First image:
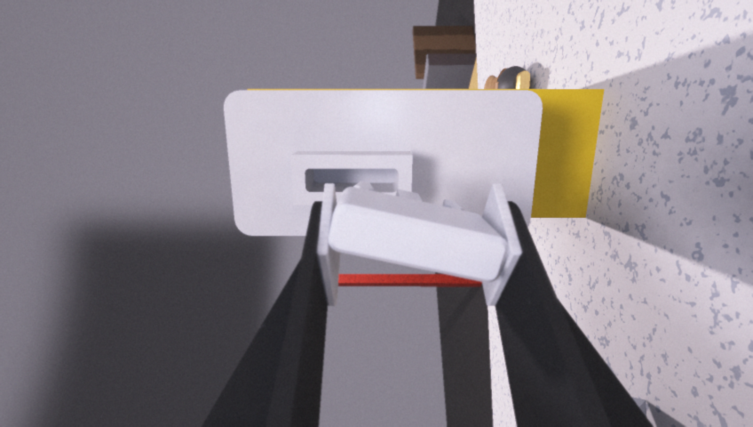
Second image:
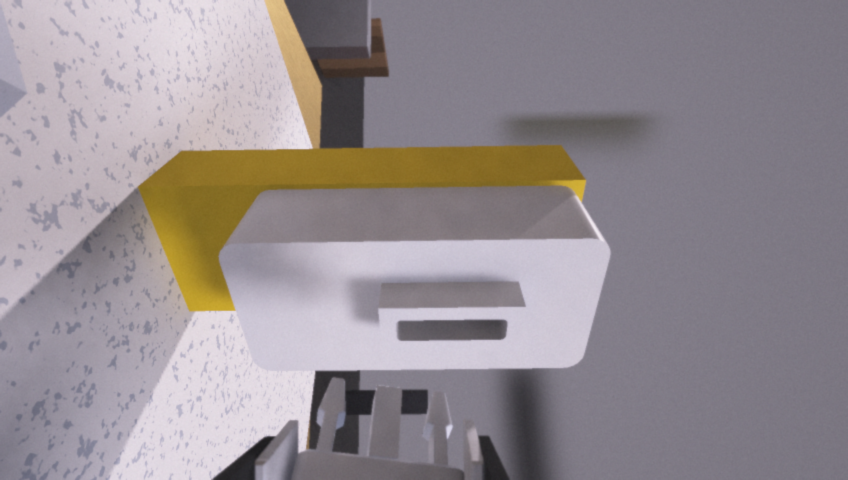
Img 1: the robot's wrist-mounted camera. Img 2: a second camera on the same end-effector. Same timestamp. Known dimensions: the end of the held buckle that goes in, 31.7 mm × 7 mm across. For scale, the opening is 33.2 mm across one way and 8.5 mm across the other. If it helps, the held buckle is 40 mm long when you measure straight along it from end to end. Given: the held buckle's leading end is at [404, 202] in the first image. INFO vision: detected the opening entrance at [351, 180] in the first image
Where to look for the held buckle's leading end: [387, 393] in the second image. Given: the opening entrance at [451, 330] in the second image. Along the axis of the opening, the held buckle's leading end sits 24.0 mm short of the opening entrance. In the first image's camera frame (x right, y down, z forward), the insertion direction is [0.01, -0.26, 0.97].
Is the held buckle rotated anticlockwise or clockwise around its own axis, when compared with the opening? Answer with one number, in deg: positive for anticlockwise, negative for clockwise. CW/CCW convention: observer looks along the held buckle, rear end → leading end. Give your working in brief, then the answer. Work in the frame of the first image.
Across its leading end, its midline runs from [357, 191] to [451, 212]
Matched to the opening, that would run from [356, 202] to [452, 202]
So it's rolled about 12° clockwise
=> -12
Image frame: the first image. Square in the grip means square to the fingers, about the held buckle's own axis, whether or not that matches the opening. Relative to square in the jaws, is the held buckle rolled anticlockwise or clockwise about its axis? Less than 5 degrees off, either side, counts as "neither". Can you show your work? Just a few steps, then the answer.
Across its leading end, its midline runs from [357, 191] to [451, 212]
Square in the fingers, that would run from [356, 202] to [452, 202]
So it's rolled about 12° clockwise
=> clockwise
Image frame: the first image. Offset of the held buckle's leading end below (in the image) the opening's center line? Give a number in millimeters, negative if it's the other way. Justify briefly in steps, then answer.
Leading end at [404, 202], opening at [351, 180]
Gap along the axis ≈ 24.0 mm
Pushed straight in, it lands at [400, 186]
Its miss has a component of 5.9 px toward the bottom of the picture
Scale that way ≈ 2.77 px/mm
Offset = 5.9 / 2.77 = 2.1 mm
=> 2.1
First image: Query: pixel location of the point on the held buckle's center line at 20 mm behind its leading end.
[410, 219]
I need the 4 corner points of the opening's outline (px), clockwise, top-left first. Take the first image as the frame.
[304, 168], [398, 168], [398, 192], [305, 192]
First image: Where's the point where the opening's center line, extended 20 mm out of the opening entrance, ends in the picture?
[347, 192]
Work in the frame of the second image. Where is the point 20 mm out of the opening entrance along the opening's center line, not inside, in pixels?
[455, 385]
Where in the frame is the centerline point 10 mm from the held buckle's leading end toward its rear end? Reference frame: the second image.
[384, 430]
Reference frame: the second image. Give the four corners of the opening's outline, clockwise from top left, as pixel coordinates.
[395, 320], [508, 319], [505, 339], [396, 341]
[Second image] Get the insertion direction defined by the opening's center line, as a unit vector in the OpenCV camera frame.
[0.00, -0.55, 0.84]
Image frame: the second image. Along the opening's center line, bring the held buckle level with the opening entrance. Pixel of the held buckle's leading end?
[393, 325]
